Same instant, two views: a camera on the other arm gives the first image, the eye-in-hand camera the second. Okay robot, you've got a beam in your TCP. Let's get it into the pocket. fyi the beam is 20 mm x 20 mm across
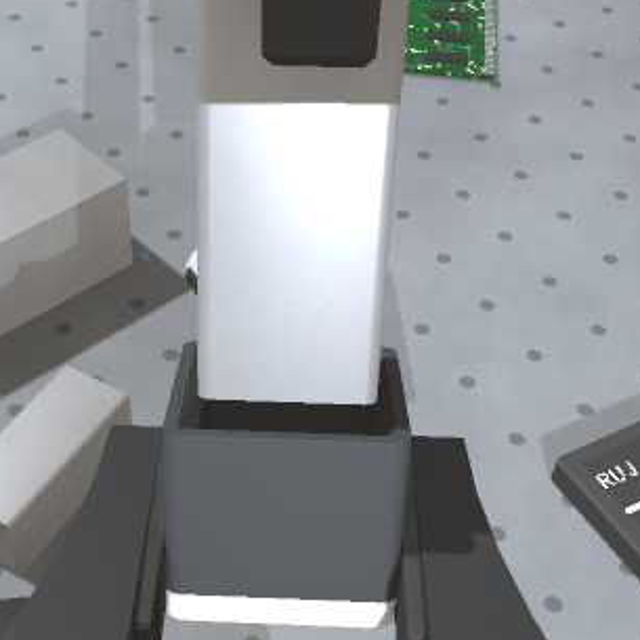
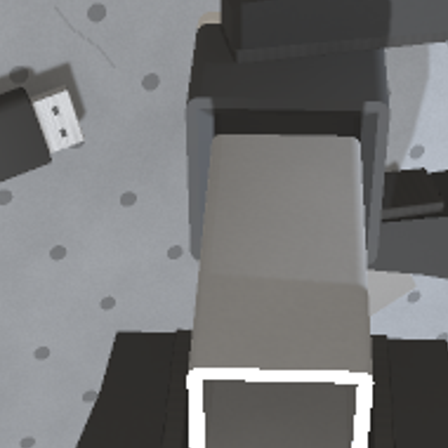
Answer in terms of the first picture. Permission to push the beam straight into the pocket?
Yes. It's lined up and straight, so slide it straight in.
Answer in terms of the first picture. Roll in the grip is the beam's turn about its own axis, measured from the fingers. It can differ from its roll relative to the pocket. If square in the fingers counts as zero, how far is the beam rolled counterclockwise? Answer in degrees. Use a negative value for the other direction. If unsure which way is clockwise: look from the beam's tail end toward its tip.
0
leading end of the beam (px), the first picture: (288, 366)
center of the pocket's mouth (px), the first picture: (288, 386)
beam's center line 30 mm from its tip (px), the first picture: (298, 101)
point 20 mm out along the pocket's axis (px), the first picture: (294, 220)
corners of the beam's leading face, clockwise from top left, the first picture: (210, 331), (369, 337), (377, 405), (196, 398)
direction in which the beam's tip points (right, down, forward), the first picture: [-0.02, 0.87, 0.49]
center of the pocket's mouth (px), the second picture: (285, 186)
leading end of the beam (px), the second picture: (284, 197)
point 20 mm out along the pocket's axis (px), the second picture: (282, 273)
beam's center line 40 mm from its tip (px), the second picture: (279, 394)
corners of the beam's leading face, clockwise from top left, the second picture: (211, 133), (361, 136), (352, 256), (213, 253)
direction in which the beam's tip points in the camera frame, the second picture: [0.04, -0.69, 0.72]
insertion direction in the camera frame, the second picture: [0.04, -0.69, 0.72]
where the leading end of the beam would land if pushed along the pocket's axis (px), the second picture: (284, 186)
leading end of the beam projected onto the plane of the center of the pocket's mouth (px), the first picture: (287, 386)
